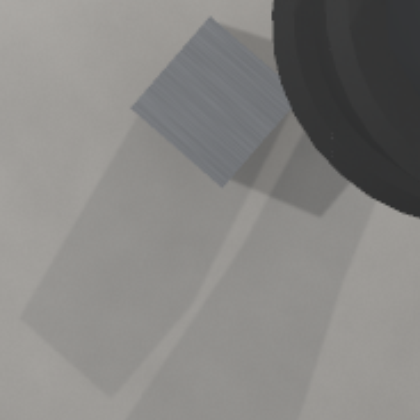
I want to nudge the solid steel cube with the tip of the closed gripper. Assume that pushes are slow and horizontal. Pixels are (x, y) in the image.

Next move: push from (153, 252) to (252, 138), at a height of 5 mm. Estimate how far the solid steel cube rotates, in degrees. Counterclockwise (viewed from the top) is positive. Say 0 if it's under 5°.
42
